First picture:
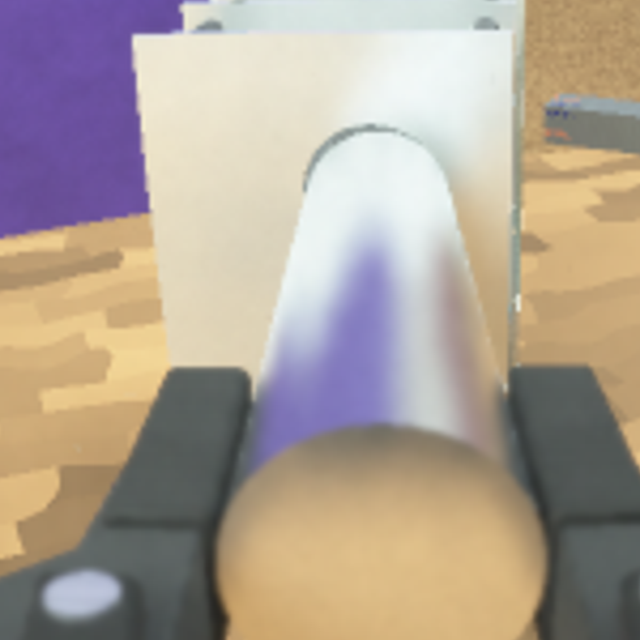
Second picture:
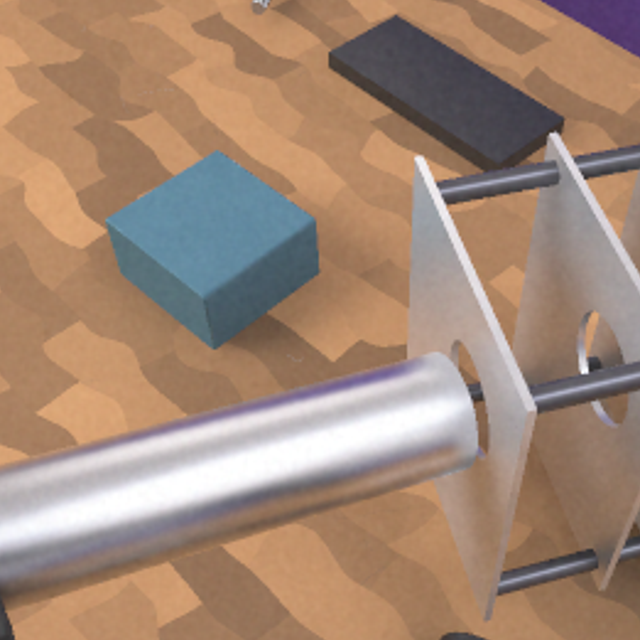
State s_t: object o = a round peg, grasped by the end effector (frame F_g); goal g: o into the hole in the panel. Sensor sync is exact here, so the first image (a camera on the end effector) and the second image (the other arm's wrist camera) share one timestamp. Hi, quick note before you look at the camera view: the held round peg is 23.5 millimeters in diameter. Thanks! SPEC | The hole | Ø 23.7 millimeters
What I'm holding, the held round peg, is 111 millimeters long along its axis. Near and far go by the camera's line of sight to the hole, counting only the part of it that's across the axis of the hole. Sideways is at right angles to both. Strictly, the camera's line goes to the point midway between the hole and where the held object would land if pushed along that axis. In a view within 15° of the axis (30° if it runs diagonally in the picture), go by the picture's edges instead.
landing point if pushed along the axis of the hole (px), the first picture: (381, 192)
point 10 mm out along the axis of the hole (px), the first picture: (364, 213)
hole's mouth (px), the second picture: (468, 399)
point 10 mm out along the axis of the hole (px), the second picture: (419, 411)
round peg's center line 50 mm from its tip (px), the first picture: (378, 298)
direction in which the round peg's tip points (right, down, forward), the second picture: [0.90, -0.24, 0.36]
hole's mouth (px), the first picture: (372, 191)
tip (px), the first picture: (377, 201)
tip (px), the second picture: (448, 411)

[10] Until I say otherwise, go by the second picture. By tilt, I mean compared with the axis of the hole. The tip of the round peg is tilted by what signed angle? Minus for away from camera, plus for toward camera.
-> -10°

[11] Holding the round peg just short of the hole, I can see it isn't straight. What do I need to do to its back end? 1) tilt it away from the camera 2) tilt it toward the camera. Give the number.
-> 1
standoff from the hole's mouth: 5 mm
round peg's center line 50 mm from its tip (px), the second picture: (196, 483)
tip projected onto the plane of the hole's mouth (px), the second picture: (471, 406)

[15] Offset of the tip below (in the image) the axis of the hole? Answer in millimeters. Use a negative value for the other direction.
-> 1

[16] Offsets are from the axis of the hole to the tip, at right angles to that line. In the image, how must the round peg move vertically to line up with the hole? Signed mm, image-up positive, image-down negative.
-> +1 mm
